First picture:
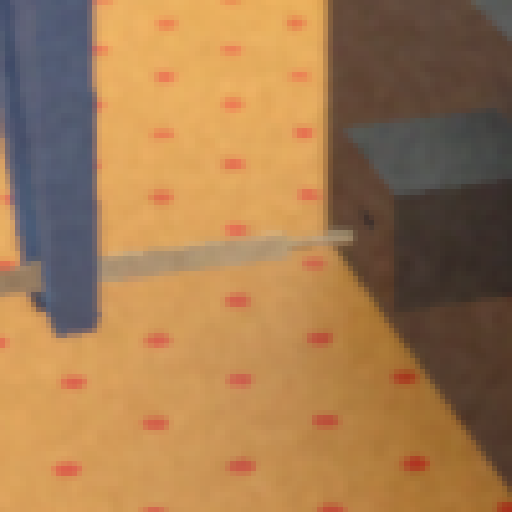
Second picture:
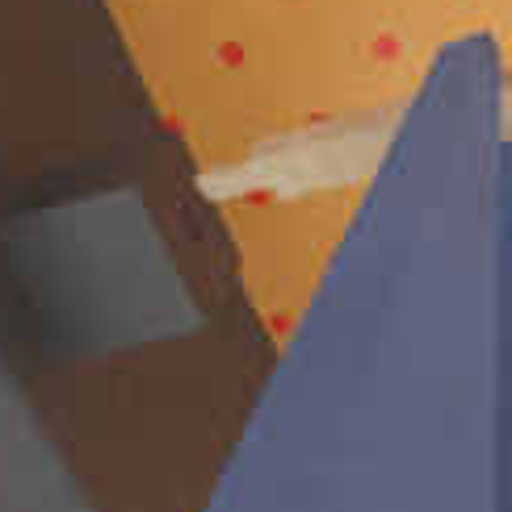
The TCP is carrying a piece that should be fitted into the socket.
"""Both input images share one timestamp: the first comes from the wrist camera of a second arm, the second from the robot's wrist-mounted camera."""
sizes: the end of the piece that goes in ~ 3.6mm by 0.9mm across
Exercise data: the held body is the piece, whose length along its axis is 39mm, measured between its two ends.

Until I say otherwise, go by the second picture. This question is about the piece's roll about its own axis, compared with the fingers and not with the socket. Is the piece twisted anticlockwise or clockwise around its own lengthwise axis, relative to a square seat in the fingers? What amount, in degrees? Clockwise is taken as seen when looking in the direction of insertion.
Can't tell exactly from this view: somewhere between 1.0° anticlockwise and 47.0° anticlockwise. A closer look or another angle would help.
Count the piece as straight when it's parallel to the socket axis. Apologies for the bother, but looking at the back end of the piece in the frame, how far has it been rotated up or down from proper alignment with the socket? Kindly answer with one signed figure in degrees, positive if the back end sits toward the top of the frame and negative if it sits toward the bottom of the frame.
-1.7°
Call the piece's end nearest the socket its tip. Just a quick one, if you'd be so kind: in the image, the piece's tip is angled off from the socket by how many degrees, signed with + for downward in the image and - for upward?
-1.7°
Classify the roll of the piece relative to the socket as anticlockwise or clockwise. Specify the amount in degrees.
Unclear from this view: somewhere between 14.0° anticlockwise and 60.0° anticlockwise. A closer look or another angle would help.
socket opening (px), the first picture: (367, 220)
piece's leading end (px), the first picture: (349, 236)
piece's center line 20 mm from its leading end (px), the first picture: (144, 263)
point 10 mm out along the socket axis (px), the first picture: (268, 234)
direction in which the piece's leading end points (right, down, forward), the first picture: [0.95, -0.15, 0.28]
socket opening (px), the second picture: (191, 225)
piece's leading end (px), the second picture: (202, 188)
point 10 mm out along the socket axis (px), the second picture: (285, 197)
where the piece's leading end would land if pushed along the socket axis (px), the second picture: (175, 196)
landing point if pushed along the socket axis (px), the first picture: (378, 232)
